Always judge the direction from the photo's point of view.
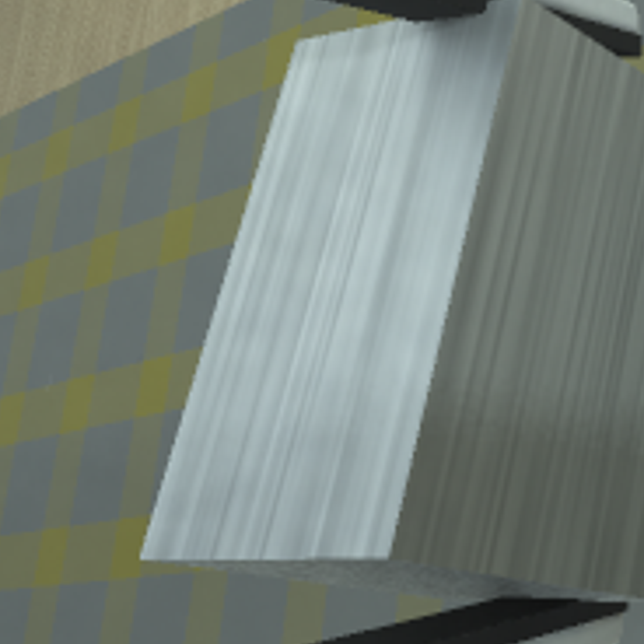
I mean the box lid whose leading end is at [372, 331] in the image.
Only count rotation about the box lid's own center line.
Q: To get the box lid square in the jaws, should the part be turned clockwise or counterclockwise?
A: counterclockwise
